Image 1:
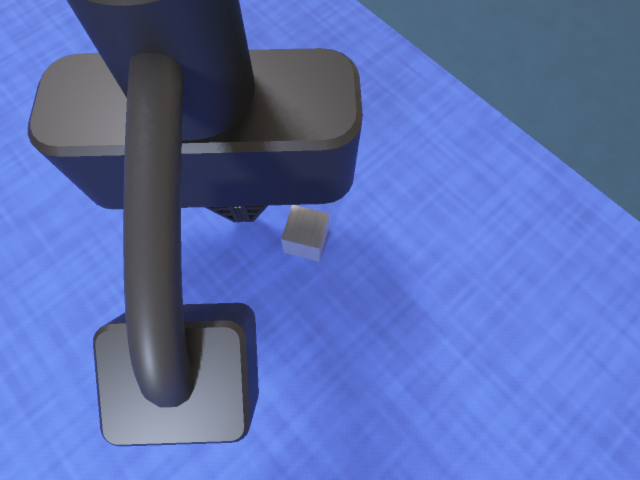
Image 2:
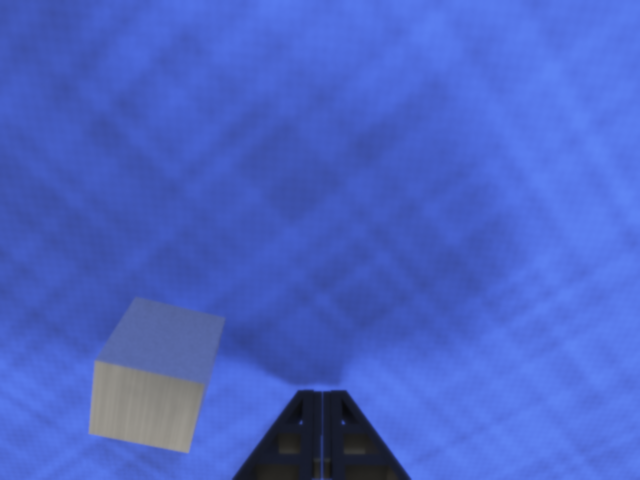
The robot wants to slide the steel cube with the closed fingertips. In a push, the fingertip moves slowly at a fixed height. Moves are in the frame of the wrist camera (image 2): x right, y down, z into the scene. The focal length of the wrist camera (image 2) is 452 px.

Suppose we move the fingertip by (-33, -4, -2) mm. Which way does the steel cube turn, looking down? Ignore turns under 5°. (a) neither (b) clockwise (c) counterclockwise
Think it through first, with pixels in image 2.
The push goes from (322, 399) to (192, 386).
In image 2, it goes mostly left.
The center of mass is at (161, 372). Projected to the push's height, it's at (168, 356).
The push's line passes below the center of mass.
Pushing left, below the center of mass, turns it clockwise.
Answer: b
